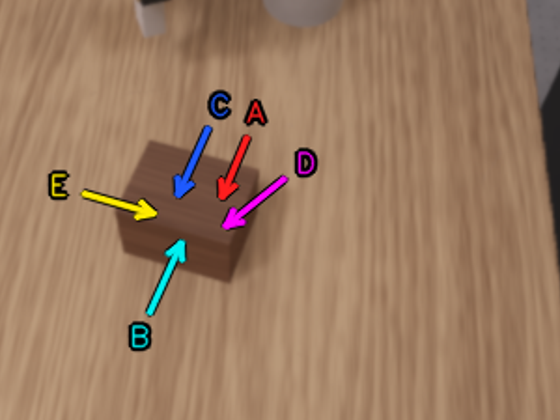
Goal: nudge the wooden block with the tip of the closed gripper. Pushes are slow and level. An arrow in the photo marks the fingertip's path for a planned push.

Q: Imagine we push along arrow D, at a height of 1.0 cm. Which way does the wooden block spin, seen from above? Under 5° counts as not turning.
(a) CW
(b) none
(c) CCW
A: a

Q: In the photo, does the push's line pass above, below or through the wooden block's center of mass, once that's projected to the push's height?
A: Below it

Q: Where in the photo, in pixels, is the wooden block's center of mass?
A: (189, 212)

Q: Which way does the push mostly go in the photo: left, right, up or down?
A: left
